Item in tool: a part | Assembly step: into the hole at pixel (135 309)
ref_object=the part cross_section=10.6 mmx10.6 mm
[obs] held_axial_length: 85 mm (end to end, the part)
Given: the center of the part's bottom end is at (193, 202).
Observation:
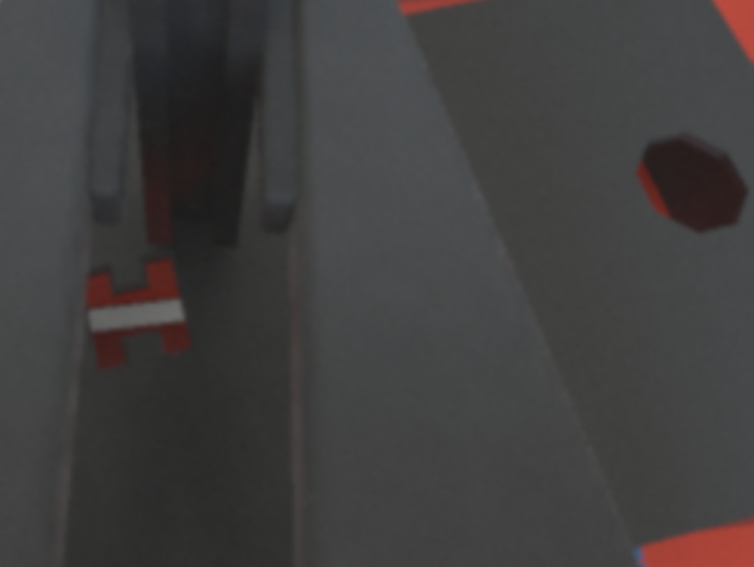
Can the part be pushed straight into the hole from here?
No. Turn the part 16° anticlockwise, as seen from its upper end. Shift the part 7 mm to the left and 12 mm toward the viewer. Then push it straight in.
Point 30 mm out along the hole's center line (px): (124, 219)
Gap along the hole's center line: 3 mm
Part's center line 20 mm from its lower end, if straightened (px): (195, 132)
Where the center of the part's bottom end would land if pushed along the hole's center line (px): (193, 211)
